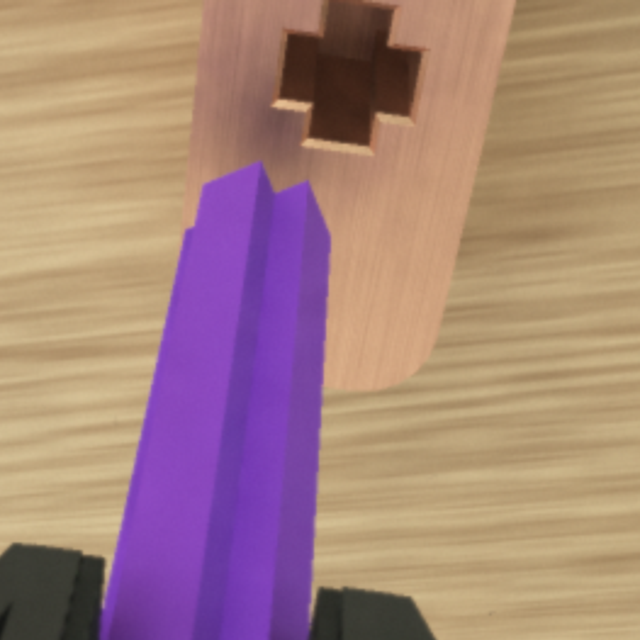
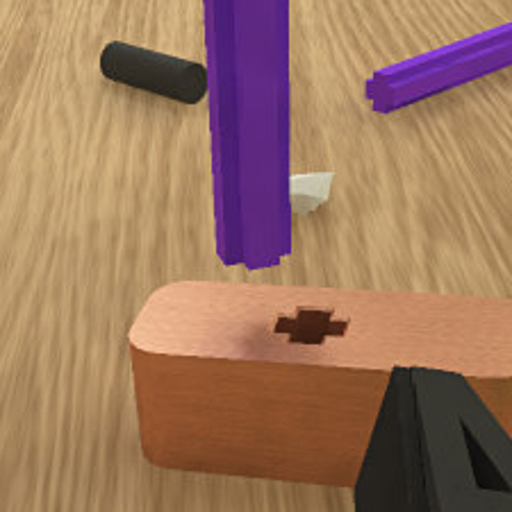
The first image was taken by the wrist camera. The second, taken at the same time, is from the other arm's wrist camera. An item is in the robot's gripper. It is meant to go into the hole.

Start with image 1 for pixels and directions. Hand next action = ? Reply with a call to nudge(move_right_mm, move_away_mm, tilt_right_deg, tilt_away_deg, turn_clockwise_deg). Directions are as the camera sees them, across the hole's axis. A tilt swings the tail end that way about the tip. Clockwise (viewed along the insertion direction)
nudge(8.4, -12.9, 0, 0, 30)
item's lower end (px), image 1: (258, 233)
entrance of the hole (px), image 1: (349, 78)
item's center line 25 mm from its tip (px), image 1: (242, 344)
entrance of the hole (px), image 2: (309, 324)
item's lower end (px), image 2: (253, 253)
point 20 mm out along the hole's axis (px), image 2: (309, 237)
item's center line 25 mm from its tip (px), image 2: (249, 140)
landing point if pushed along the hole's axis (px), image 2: (255, 303)
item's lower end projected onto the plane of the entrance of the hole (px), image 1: (264, 187)

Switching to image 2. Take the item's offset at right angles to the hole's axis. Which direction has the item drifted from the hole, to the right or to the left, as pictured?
It has drifted to the left.

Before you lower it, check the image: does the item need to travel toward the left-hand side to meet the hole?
No

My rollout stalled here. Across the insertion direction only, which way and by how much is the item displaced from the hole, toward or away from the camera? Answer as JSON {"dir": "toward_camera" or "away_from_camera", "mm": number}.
{"dir": "away_from_camera", "mm": 10.1}

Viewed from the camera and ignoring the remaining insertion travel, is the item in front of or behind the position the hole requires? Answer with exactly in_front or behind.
behind
